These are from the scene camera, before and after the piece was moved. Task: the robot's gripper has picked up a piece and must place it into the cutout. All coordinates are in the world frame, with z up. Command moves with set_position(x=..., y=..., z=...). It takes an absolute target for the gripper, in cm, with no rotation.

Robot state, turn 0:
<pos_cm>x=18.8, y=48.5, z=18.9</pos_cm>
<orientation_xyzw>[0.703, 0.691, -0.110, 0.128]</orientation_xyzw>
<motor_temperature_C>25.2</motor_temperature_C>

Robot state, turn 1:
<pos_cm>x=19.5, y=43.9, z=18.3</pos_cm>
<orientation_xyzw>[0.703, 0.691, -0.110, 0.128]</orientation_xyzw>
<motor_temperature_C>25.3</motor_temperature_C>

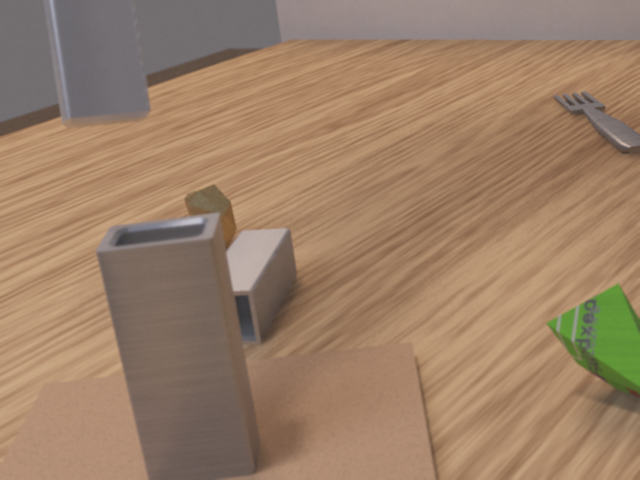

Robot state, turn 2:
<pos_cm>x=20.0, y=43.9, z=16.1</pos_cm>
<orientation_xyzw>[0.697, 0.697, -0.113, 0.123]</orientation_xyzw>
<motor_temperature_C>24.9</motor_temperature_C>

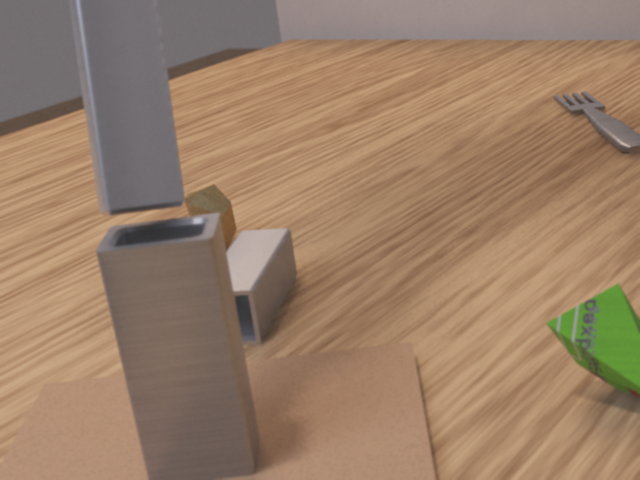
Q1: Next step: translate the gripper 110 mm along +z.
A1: set_position(x=20.0, y=43.9, z=27.1)

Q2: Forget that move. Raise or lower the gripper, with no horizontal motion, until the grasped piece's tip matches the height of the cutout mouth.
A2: set_position(x=20.0, y=43.9, z=15.7)
